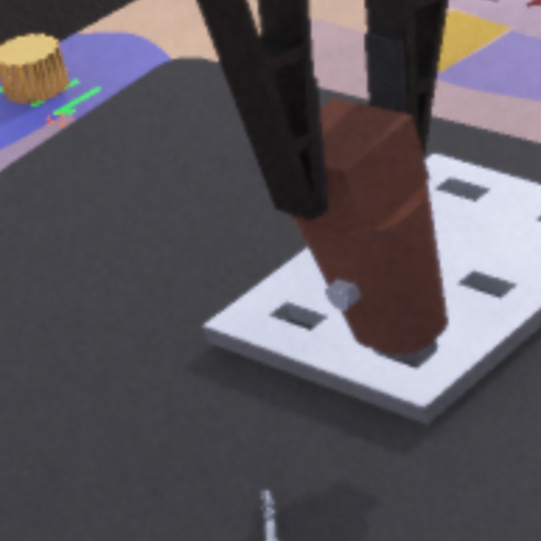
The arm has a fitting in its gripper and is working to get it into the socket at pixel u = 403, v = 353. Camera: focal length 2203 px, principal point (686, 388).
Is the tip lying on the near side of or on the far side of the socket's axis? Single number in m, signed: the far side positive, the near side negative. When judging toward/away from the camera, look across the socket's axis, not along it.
-0.022
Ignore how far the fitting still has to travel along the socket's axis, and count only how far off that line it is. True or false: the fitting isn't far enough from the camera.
True
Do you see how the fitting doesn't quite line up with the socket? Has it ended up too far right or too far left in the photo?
It's ended up too far right.
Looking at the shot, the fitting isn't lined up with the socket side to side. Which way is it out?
Right
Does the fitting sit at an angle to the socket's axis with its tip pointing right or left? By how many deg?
5° right
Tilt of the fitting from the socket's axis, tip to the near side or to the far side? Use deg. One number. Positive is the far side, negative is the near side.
0
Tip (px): (408, 352)
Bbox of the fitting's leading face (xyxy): [381, 339, 436, 365]
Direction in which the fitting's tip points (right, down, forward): [0.17, 0.77, 0.61]
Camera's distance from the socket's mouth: 63.2 cm
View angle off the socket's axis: 55°
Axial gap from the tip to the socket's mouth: 0.015 m
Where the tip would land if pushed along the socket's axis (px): (417, 397)
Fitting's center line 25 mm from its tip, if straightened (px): (393, 276)
